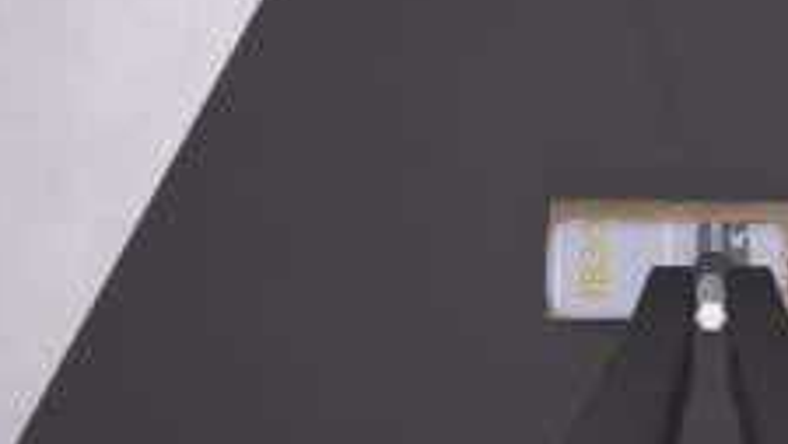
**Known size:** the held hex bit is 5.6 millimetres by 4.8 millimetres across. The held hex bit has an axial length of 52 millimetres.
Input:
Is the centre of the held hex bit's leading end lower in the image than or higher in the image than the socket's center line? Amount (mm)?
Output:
0.1 mm higher
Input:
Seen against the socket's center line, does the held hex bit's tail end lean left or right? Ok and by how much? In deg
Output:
3° right
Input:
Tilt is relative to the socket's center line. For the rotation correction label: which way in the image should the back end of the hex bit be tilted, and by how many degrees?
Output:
Left, 3°
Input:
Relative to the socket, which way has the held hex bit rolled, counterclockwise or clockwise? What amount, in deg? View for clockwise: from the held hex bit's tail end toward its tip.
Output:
Can't tell exactly from this view: somewhere between 14° counterclockwise and 48° counterclockwise. I'd look again from closer, or from another side.
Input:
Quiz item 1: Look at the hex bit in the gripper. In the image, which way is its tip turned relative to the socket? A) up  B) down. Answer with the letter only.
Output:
B
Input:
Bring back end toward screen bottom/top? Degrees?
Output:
Toward screen bottom, 2°
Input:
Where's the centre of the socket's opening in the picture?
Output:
(712, 278)
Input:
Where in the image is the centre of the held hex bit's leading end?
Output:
(710, 284)
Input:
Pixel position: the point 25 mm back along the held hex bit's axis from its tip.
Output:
(710, 297)
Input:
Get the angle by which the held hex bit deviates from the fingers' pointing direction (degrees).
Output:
14
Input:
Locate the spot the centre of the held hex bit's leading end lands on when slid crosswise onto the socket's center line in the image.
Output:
(710, 284)
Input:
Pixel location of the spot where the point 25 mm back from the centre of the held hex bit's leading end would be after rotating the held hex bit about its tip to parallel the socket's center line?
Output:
(704, 302)
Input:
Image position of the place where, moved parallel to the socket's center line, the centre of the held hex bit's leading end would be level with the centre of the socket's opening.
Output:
(712, 278)
